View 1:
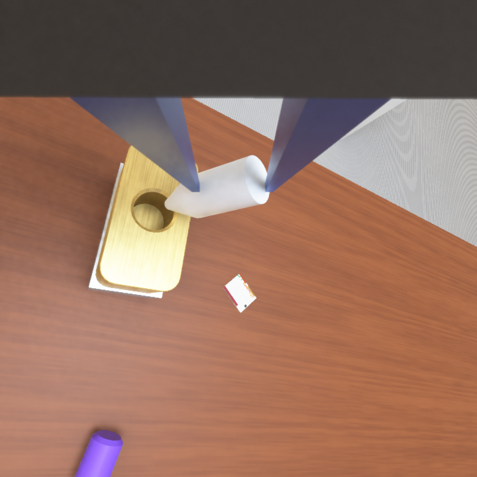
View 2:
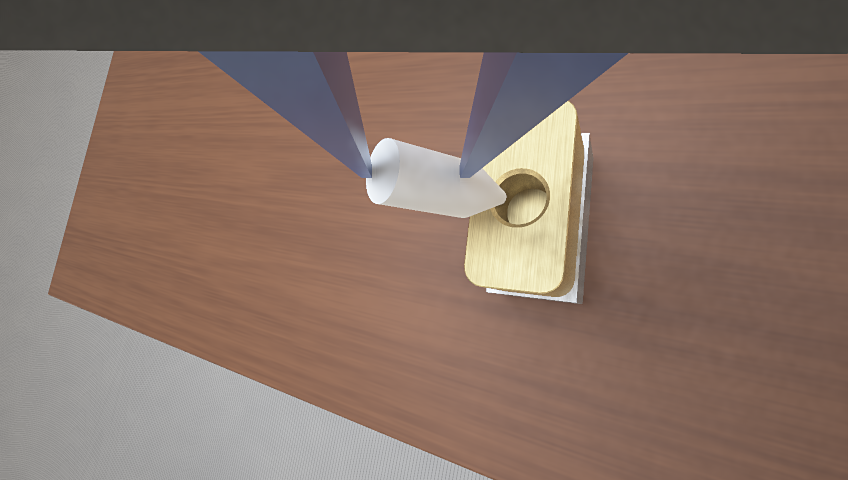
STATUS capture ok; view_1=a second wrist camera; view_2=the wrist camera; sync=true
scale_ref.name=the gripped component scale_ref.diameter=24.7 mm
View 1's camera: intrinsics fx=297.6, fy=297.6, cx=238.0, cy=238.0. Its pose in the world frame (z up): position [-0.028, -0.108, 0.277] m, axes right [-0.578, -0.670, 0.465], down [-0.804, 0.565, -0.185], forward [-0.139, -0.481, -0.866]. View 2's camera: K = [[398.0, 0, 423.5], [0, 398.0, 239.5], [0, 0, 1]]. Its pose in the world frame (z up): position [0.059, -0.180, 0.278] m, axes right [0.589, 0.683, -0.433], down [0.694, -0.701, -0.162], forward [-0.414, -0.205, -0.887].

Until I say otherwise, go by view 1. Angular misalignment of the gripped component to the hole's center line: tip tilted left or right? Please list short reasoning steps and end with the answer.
Tip at (168, 204)
50 mm back along its center line: (234, 186)
If it were straight, that would be at (195, 175)
The difference has a component of 43.7 px right
At about 1.86 px/mm, that's 43.7 / 1.86 = 23.5 mm
Its back end leans asin(23.5 / 50) = 28° that way, so its tip points left
=> Left
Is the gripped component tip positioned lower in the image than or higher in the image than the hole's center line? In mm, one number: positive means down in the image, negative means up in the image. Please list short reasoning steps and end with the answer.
Tip at (168, 204), hole at (155, 210)
Gap along the axis ≈ 9.3 mm
Pushed straight in, it lands at (164, 208)
Its miss has a component of 2.6 px up in the image
Scale that way ≈ 1.49 px/mm
Offset = 2.6 / 1.49 = 1.7 mm
=> -1.7
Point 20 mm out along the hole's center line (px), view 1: (162, 200)
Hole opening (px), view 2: (518, 197)
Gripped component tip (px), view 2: (501, 197)
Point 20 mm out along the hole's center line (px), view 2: (508, 185)
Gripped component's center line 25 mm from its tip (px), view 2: (461, 188)
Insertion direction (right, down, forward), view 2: [0.43, 0.16, 0.89]
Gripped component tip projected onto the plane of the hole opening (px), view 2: (506, 202)
